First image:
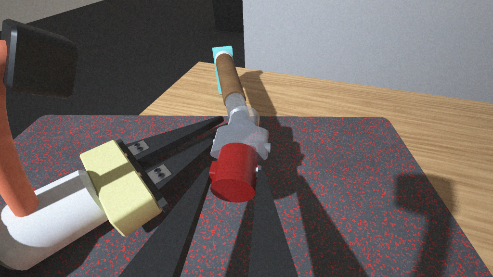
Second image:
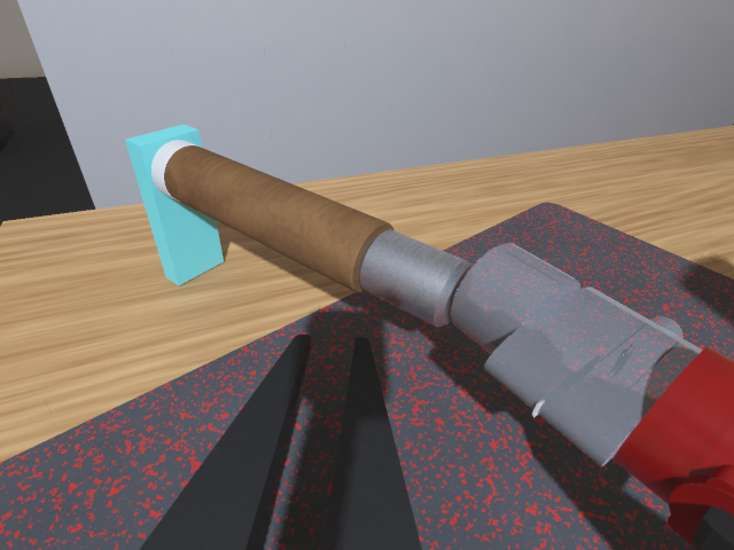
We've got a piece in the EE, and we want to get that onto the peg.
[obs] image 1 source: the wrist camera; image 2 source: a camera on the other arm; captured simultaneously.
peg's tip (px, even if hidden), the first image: [239, 117]
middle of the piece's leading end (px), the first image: [244, 117]
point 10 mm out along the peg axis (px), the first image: [241, 124]
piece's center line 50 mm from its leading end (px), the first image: [238, 157]
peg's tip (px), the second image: [458, 297]
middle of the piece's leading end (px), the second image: [485, 286]
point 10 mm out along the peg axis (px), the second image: [490, 311]
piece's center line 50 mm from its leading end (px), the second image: [665, 408]
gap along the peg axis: 5.7 mm
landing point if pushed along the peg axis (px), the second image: [467, 278]
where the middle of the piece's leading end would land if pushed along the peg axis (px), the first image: [243, 113]

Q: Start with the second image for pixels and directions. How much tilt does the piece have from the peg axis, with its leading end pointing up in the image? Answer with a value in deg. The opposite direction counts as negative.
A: 10

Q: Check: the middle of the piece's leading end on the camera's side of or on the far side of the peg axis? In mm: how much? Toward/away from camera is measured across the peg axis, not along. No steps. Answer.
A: far side, 1.0 mm

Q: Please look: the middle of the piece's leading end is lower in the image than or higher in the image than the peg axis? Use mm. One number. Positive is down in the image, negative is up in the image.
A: -6.0

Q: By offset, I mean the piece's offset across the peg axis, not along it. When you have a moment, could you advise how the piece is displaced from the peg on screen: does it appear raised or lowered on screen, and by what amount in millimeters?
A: Raised, 6.0 mm

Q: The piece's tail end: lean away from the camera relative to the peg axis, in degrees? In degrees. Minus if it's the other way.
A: -13

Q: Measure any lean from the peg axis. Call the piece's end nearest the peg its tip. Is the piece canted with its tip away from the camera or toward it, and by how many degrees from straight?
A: Tip away from the camera, 13°
